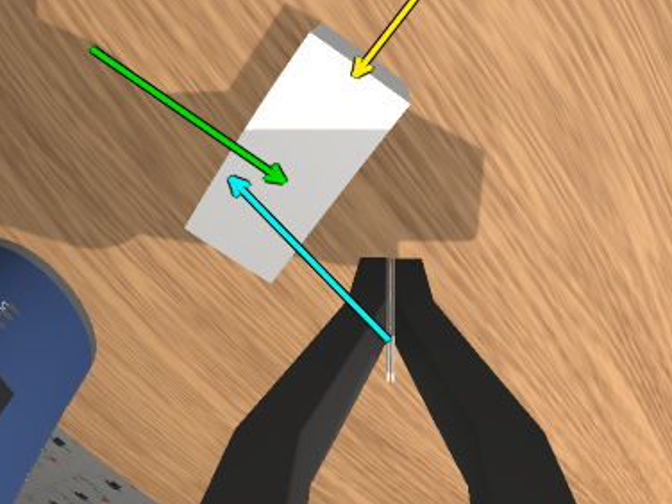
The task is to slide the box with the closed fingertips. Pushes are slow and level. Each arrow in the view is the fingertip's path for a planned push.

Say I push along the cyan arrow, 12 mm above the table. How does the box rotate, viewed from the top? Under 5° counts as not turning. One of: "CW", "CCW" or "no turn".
CW
